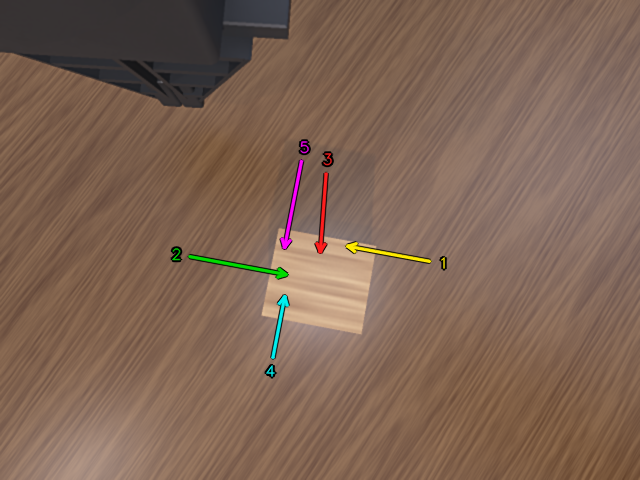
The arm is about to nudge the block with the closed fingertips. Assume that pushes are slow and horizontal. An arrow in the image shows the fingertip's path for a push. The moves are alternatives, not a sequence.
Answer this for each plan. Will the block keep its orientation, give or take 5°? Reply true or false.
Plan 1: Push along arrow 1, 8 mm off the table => false
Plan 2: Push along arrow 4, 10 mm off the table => false
